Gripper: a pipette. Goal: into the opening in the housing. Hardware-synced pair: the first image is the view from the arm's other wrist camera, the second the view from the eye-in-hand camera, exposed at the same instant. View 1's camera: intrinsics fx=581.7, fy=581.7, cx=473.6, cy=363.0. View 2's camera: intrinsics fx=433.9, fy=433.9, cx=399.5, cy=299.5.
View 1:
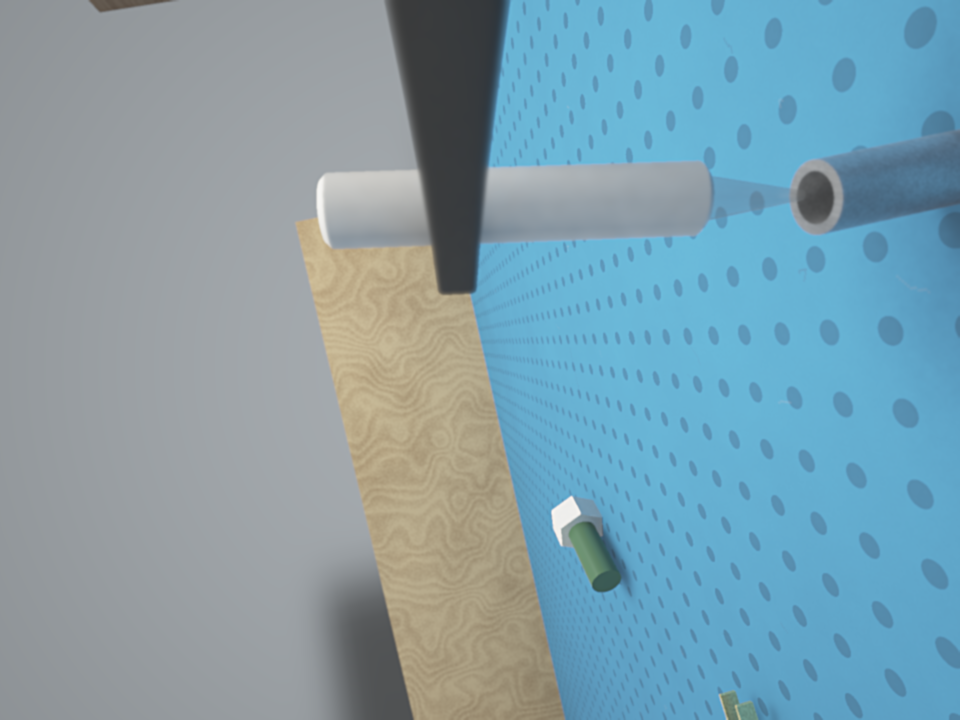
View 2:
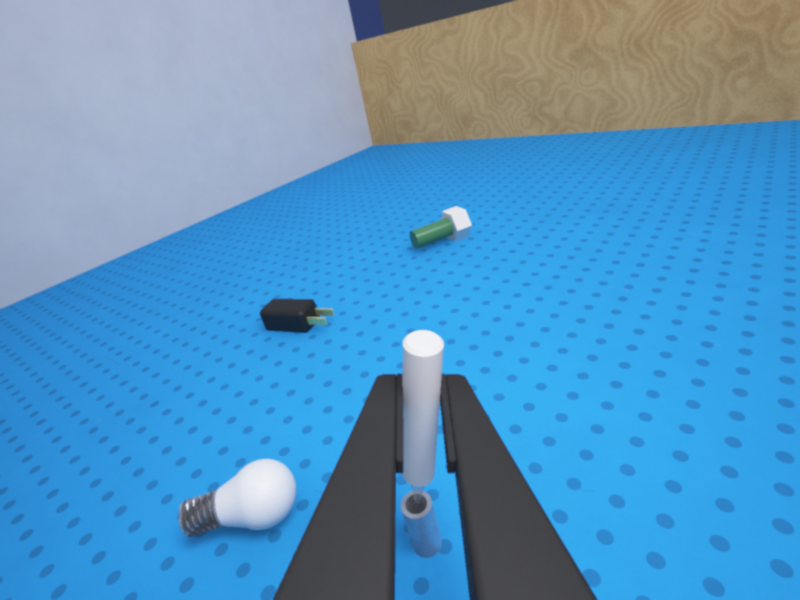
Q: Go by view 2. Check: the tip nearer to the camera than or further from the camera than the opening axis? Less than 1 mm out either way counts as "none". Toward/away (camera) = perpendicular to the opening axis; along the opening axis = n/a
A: none
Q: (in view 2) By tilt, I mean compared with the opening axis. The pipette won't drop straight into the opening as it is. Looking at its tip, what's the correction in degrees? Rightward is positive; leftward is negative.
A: +10°
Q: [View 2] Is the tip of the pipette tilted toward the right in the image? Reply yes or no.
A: no
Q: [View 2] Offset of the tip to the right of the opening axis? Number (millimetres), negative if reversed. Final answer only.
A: 1
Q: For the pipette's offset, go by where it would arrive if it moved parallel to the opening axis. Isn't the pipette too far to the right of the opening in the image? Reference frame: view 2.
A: Yes
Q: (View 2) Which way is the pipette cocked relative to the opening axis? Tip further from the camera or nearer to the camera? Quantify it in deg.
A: Further, 5 deg
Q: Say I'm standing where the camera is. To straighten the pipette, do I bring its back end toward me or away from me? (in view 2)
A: Away
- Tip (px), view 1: (802, 195)
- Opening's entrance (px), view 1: (814, 197)
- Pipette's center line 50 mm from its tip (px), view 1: (507, 205)
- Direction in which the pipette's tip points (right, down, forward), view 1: [1.00, -0.04, 0.03]
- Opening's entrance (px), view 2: (416, 503)
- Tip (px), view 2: (417, 501)
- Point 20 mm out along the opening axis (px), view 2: (407, 470)
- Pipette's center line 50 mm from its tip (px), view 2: (420, 412)
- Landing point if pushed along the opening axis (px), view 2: (418, 504)
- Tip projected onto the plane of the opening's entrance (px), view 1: (812, 193)
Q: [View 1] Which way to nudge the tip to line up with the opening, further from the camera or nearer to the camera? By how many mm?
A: 0 mm
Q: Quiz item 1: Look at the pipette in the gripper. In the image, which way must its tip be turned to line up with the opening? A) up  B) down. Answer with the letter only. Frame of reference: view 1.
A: A
